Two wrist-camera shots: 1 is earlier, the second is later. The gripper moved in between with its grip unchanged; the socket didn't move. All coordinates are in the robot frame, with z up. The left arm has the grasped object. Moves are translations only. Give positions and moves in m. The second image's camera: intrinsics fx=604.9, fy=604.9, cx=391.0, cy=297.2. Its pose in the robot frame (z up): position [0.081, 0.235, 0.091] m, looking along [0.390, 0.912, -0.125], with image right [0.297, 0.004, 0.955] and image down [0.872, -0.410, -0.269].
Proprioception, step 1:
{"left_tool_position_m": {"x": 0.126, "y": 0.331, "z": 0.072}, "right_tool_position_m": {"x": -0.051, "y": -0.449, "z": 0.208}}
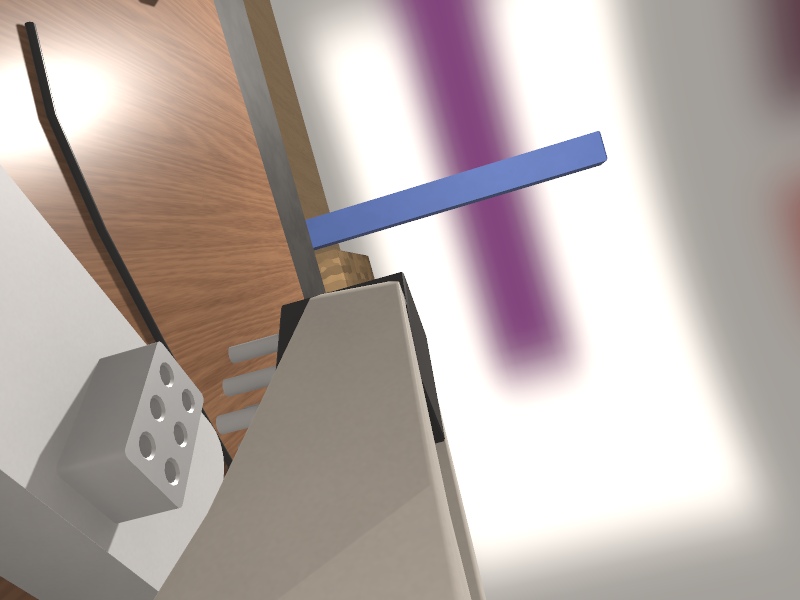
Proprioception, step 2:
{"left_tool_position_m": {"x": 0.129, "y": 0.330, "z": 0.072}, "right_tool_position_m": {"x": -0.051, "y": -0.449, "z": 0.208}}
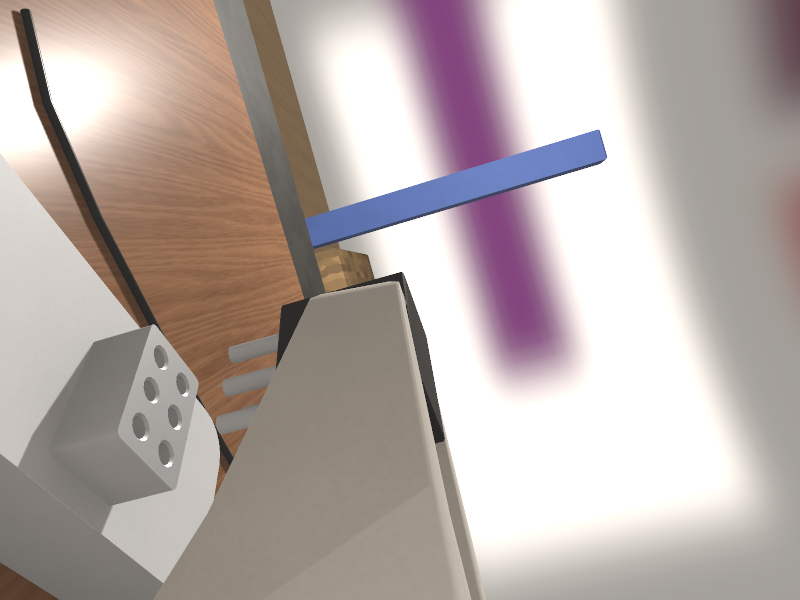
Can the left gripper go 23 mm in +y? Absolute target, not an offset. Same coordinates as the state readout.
{"x": 0.129, "y": 0.353, "z": 0.072}
